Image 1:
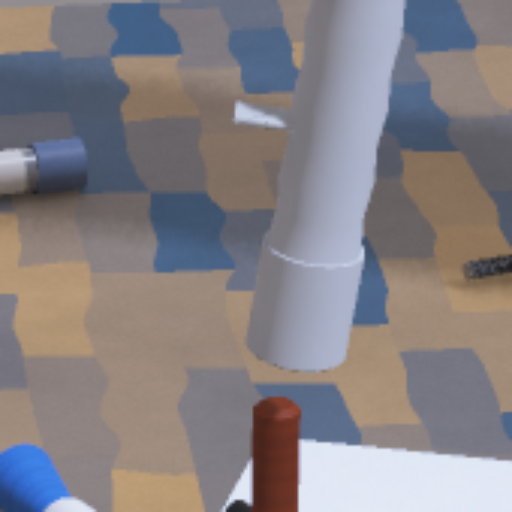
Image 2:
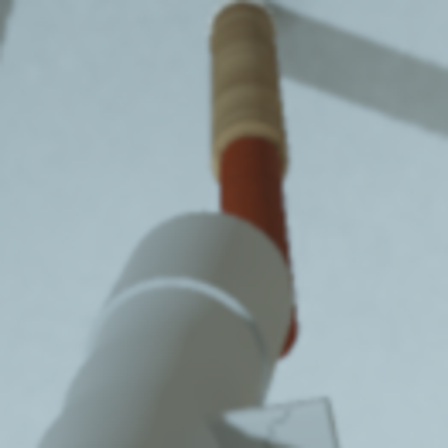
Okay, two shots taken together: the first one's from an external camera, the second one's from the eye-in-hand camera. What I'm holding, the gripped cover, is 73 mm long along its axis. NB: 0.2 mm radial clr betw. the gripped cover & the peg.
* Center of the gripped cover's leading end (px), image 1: [295, 350]
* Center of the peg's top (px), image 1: [276, 403]
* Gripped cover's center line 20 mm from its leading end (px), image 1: [324, 191]
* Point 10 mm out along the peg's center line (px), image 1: [278, 325]
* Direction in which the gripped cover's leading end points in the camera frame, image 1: [-0.09, 0.86, 0.50]
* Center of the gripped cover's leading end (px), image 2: [208, 294]
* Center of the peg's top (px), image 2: [260, 334]
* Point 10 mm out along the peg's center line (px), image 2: [264, 387]
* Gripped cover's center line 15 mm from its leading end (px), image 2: [172, 379]
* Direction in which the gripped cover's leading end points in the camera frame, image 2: [0.15, -0.53, 0.83]
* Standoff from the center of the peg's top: 10.0 mm
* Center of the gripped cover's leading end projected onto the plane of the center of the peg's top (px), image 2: [208, 245]
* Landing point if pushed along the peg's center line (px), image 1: [293, 429]
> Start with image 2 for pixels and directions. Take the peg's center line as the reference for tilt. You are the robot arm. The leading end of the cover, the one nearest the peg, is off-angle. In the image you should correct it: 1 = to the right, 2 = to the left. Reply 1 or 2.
2
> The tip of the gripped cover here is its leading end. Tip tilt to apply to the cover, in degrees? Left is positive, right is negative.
+8.5°
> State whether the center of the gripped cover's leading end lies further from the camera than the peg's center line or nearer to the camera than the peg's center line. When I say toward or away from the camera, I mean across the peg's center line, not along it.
Nearer
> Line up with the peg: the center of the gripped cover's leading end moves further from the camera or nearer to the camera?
Further
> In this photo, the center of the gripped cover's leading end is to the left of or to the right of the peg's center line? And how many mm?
3.6 mm left
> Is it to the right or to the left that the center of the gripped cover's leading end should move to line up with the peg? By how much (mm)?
3.6 mm right
